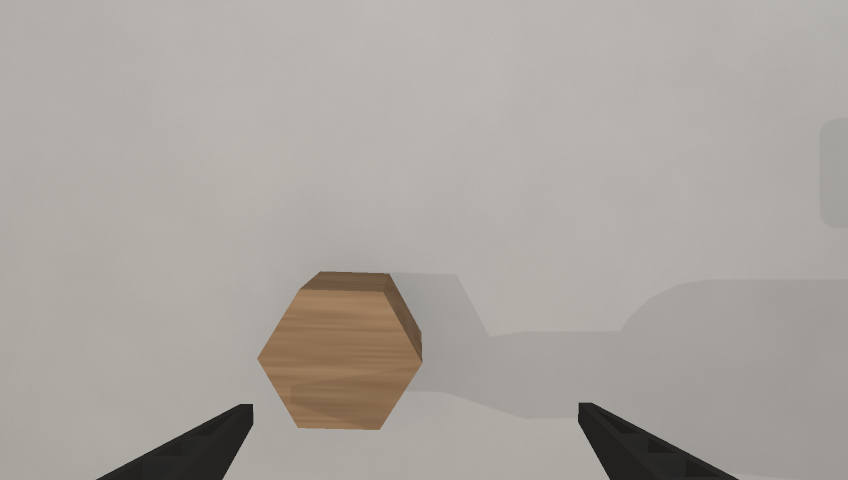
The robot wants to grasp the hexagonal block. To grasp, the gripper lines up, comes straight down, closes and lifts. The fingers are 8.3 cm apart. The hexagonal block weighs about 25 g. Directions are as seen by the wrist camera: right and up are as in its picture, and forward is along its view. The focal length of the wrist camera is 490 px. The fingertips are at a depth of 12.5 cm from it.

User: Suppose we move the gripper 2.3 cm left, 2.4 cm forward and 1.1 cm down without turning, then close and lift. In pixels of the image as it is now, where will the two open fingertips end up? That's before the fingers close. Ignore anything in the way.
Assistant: (205, 422) and (478, 421)

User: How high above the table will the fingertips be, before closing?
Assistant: 2.0 cm

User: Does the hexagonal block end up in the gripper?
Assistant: No

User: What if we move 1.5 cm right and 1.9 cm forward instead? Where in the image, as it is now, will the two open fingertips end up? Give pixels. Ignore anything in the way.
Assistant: (325, 390) and (607, 389)

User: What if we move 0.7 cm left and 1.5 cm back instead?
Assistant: (200, 437) and (569, 435)

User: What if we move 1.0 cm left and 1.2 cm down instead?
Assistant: (212, 459) and (537, 457)

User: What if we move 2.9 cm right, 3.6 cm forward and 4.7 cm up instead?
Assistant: (379, 231) and (630, 231)
